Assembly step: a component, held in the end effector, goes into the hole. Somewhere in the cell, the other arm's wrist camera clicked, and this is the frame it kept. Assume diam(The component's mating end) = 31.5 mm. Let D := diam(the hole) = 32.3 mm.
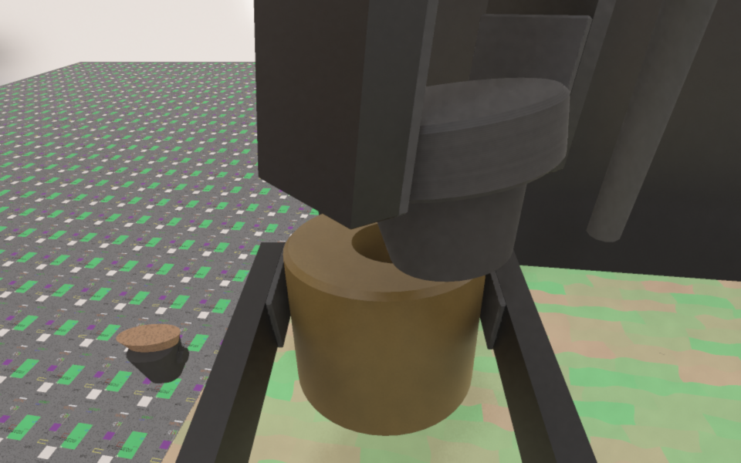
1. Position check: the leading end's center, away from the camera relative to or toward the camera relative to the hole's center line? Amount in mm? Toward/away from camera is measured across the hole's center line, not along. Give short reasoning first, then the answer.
Leading end at (449,247), hole at (397,240)
Gap along the axis ≈ 21.0 mm
Pushed straight in, it lands at (443,324)
Its miss has a component of 78.4 px toward the camera
Scale that way ≈ 1.78 px/mm
Offset = 78.4 / 1.78 = 44.0 mm
Final answer: Toward, 44.0 mm
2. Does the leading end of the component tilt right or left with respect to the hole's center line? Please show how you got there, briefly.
Leading end at (449,247)
30 mm back along its center line: (437,107)
If it were straight, that would be at (461,105)
The difference has a component of 23.5 px left
At about 5.44 px/mm, that's 23.5 / 5.44 = 4.3 mm
Its back end leans asin(4.3 / 30) = 8° that way, so its leading end points right
Final answer: Right
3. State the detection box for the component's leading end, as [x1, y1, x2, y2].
[390, 221, 512, 281]
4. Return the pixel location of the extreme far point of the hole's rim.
(400,221)
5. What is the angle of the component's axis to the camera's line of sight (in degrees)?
60°
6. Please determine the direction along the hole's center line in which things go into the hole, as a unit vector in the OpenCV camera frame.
[0.01, 0.90, 0.43]
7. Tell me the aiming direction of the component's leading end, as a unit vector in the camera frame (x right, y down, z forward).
[0.16, 0.88, 0.44]
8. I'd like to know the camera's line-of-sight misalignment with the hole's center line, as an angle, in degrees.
63°
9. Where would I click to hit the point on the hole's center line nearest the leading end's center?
(398,182)
